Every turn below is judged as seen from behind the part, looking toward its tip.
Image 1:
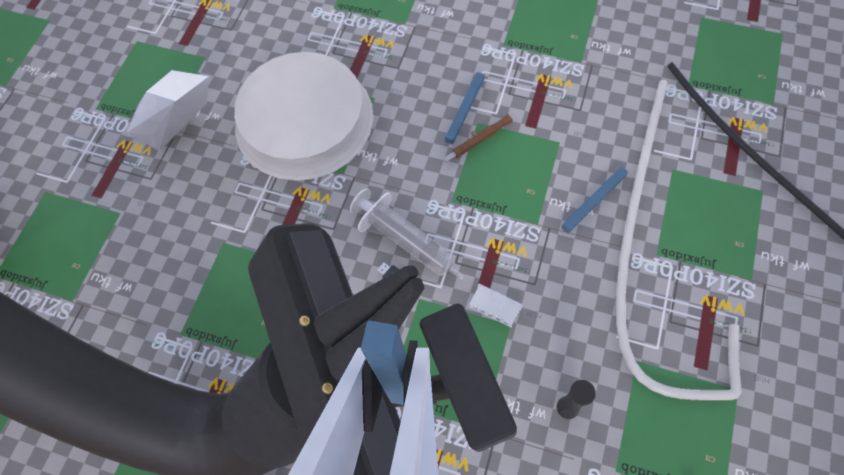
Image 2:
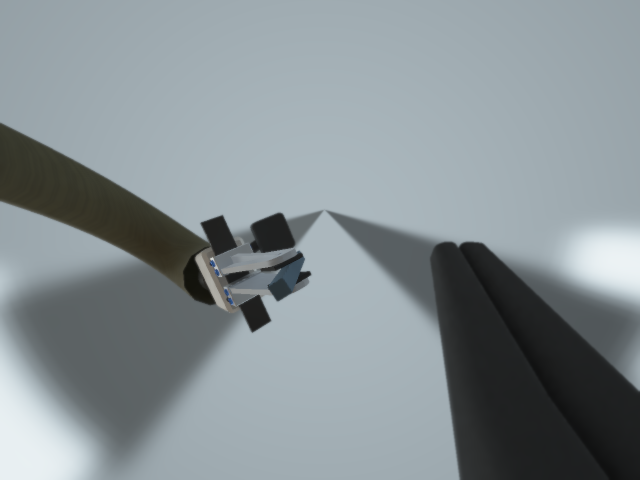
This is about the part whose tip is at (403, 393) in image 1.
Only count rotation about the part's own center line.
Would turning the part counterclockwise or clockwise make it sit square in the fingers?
counterclockwise
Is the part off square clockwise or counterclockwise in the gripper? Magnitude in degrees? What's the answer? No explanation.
10° clockwise
